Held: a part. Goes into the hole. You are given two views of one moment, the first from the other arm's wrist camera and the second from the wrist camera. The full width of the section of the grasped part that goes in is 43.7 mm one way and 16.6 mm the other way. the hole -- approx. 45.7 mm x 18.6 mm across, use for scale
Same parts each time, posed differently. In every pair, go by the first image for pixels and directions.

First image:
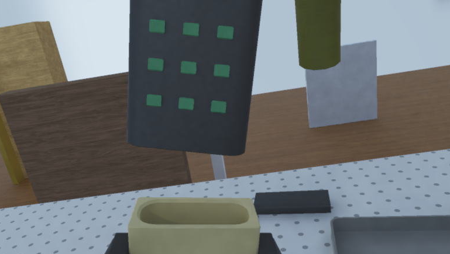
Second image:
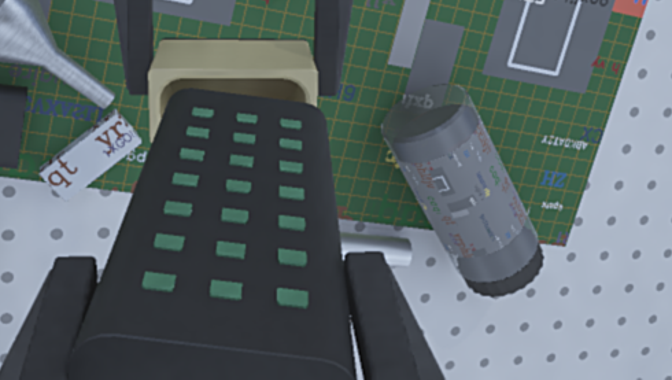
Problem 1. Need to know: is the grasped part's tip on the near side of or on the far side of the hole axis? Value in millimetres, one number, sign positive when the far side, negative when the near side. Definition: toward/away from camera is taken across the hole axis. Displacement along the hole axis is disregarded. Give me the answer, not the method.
-6.8
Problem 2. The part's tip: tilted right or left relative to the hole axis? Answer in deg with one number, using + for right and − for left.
-3
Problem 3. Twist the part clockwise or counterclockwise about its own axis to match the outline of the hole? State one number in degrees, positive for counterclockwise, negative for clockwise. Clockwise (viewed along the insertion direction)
6
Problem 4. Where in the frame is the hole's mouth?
[195, 211]
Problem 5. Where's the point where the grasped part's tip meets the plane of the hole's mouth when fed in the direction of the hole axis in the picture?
[186, 219]

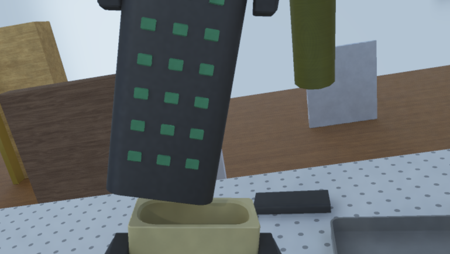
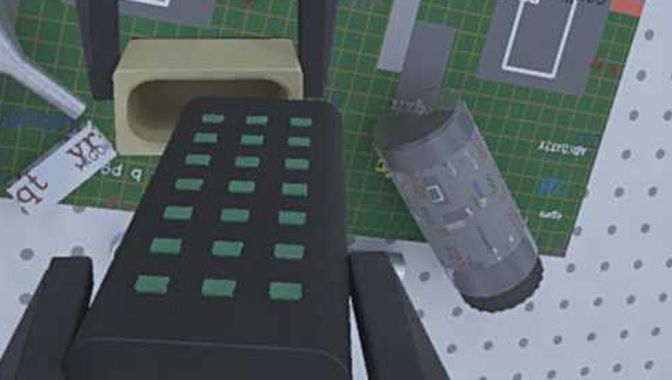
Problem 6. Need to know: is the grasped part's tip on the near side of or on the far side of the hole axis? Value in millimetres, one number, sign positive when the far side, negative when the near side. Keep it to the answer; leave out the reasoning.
2.1
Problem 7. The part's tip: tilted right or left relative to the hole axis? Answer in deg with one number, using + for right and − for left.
-7
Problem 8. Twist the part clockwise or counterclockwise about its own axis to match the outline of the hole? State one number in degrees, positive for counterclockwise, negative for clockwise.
0
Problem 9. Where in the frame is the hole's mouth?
[195, 211]
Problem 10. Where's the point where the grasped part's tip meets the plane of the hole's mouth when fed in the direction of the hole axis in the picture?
[161, 209]
